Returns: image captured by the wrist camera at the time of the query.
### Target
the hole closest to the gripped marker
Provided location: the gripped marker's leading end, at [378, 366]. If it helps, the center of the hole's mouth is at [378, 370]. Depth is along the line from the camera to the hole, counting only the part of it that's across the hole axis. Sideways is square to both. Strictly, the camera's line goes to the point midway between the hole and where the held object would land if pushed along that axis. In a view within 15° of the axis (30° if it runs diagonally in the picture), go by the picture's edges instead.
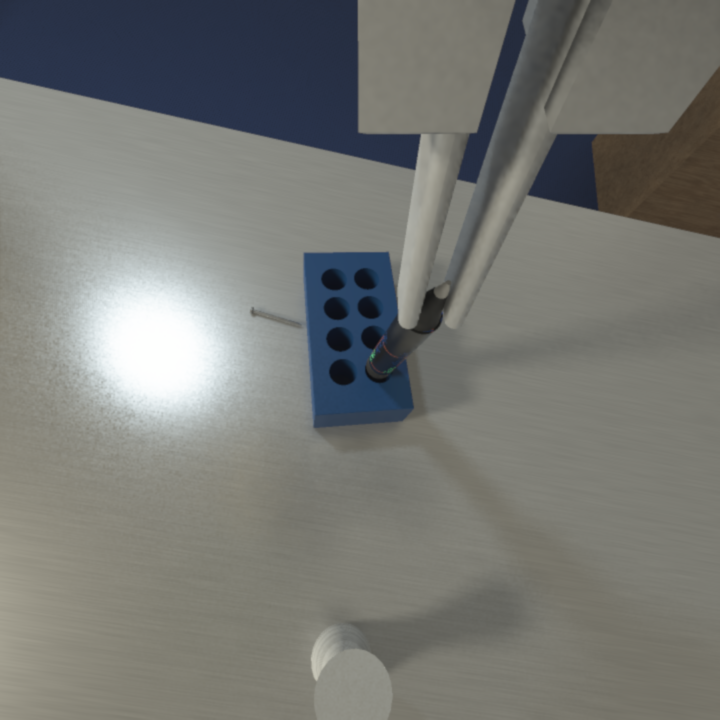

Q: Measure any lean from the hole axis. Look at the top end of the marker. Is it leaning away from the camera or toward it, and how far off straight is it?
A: Toward the camera, 10 degrees
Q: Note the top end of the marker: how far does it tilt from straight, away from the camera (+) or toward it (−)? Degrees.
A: -10°
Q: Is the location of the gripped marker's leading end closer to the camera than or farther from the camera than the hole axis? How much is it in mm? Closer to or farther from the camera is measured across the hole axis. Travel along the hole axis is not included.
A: 1.4 mm farther
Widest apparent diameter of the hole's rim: 28 px
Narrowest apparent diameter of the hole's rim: 26 px
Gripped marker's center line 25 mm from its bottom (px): [388, 354]
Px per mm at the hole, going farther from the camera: 1.9
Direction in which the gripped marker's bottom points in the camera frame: [-0.12, 0.21, 0.97]
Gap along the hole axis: 1.1 mm
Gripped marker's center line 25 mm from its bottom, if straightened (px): [388, 344]
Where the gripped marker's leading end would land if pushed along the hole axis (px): [378, 366]
